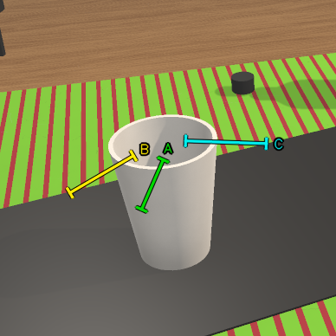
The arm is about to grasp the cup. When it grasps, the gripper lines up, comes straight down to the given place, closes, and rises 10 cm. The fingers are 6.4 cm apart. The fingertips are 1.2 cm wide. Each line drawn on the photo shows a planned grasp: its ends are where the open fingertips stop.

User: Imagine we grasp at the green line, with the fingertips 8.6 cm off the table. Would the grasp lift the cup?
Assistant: Yes.
